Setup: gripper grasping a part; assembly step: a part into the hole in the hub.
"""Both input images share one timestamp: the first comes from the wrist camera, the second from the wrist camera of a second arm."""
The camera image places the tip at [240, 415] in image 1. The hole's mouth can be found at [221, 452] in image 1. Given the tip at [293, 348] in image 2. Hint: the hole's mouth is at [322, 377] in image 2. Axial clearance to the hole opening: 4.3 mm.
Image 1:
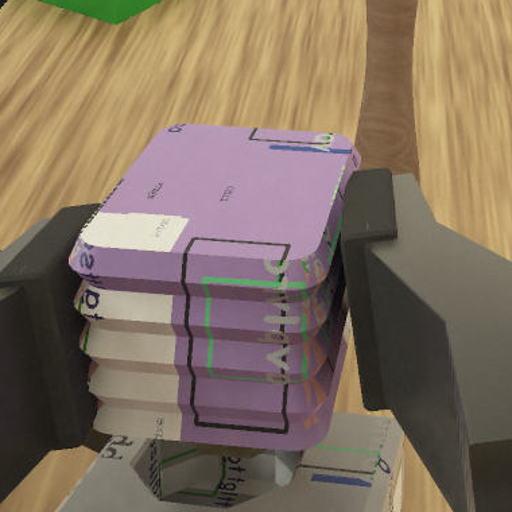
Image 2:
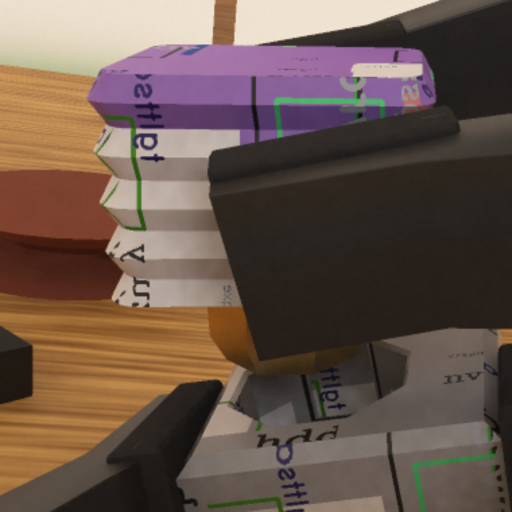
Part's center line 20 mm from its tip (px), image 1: [235, 309]
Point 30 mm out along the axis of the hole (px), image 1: [214, 273]
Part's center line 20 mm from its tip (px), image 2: [285, 216]
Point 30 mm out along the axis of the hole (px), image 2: [277, 180]
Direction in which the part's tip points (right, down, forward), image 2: [-0.03, 0.93, 0.36]
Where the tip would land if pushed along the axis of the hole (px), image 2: [299, 374]
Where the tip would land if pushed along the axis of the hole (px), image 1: [241, 439]

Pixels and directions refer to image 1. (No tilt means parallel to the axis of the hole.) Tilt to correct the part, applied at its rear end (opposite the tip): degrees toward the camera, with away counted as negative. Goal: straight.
-9°

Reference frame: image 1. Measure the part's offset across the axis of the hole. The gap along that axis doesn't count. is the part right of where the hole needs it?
yes

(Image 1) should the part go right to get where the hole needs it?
no

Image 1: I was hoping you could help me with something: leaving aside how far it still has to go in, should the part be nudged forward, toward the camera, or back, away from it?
forward

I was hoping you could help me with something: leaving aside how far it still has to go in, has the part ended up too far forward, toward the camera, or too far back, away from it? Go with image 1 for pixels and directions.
back

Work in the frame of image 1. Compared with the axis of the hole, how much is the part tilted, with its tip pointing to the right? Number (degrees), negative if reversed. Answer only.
1

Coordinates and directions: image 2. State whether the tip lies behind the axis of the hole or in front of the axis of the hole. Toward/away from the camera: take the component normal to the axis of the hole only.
Behind

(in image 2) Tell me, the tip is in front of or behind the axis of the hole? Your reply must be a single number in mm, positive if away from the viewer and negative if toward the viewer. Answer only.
2.9

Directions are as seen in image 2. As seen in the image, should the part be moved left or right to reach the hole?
Right
